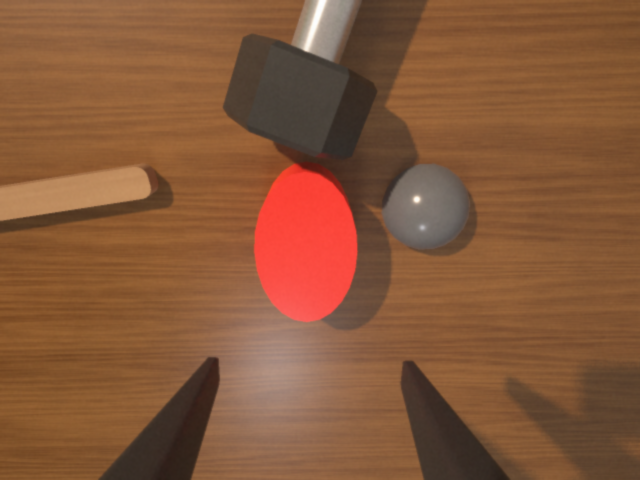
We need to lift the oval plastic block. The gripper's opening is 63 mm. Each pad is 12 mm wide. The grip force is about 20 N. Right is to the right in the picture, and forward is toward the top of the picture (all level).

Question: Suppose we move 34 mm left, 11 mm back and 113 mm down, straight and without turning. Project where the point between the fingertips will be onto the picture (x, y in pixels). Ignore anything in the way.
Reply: (256, 270)

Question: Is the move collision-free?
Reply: No

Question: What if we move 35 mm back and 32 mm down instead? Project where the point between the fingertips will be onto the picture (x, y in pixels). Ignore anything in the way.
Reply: (313, 392)

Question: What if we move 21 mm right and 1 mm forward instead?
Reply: (370, 368)
